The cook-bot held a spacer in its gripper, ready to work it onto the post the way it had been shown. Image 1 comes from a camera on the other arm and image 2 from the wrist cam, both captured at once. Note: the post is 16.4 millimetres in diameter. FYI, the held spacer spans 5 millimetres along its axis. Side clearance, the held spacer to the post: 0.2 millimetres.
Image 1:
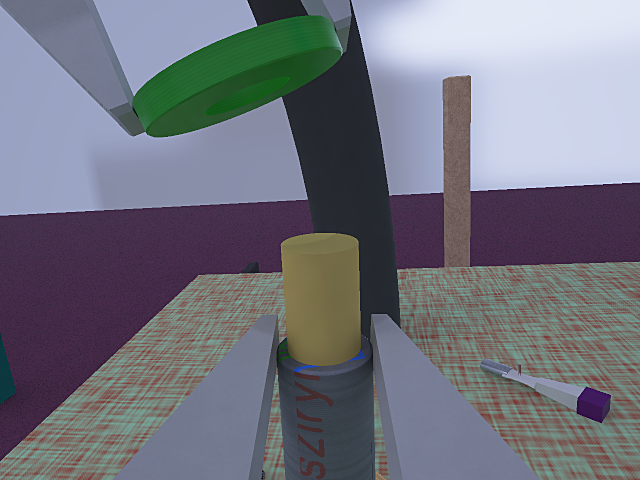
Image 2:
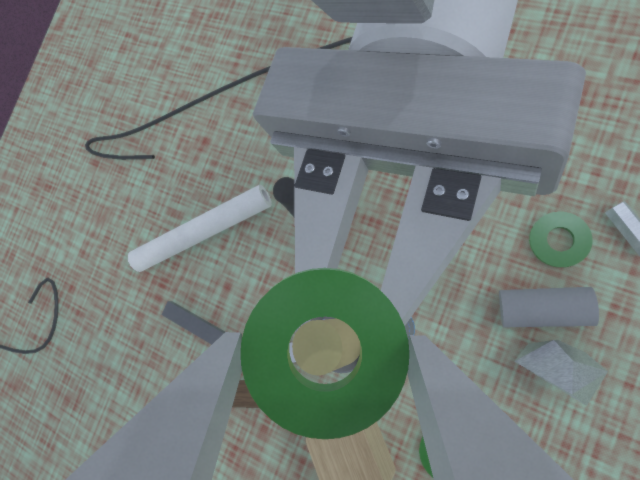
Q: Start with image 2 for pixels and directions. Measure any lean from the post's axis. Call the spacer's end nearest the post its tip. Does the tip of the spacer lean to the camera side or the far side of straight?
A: It leans to the far side, by 16°.

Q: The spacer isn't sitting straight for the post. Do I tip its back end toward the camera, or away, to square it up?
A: Away

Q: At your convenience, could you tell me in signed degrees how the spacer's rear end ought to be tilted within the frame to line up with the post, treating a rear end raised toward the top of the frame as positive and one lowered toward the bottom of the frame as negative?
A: +13°

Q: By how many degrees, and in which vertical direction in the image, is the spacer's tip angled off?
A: 13° up

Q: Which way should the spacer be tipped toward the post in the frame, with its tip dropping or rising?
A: dropping

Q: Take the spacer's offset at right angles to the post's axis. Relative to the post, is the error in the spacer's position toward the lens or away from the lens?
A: Toward the lens

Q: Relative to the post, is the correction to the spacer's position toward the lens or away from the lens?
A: Away from the lens

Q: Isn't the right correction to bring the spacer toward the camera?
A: No
